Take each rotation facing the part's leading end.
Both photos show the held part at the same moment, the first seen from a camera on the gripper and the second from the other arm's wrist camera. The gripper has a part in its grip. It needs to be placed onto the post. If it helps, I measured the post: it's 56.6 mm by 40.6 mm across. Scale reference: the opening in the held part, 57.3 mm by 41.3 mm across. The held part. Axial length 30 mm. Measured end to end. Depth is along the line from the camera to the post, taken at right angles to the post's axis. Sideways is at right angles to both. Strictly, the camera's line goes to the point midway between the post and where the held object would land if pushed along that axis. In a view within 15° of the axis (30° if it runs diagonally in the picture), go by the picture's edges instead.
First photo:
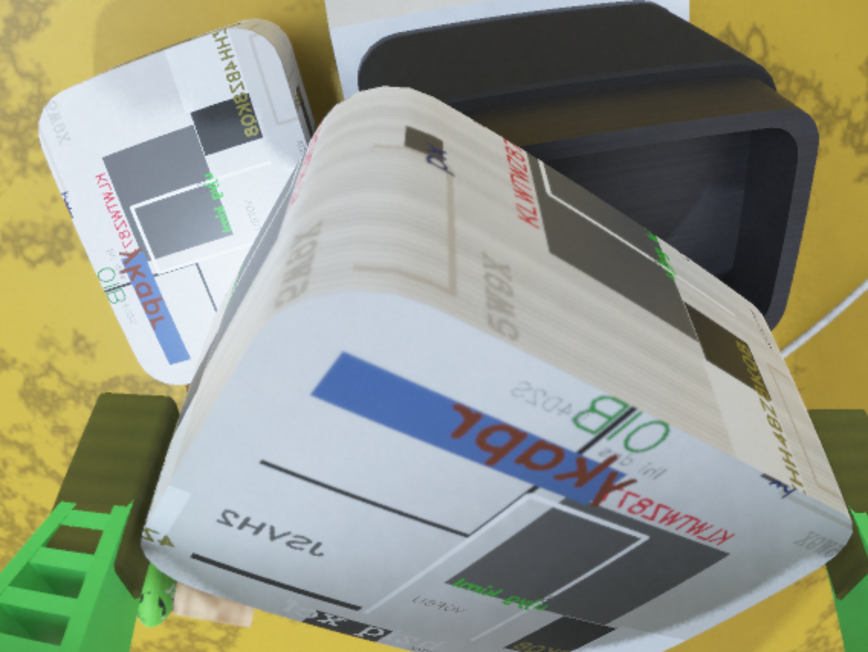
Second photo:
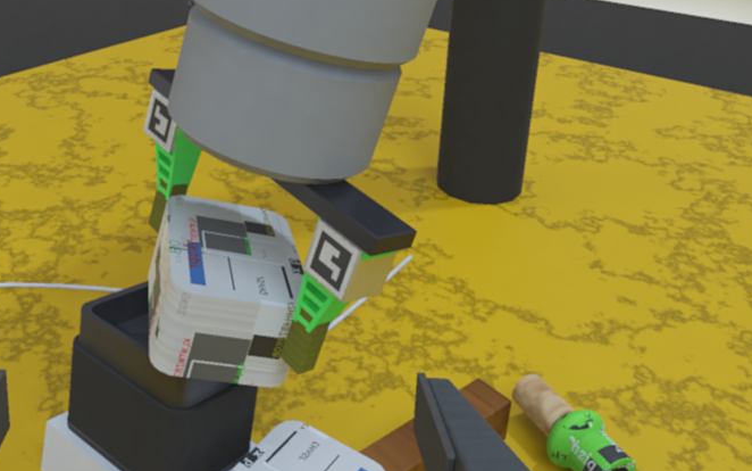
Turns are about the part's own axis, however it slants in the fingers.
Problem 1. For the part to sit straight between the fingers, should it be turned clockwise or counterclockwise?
Clockwise
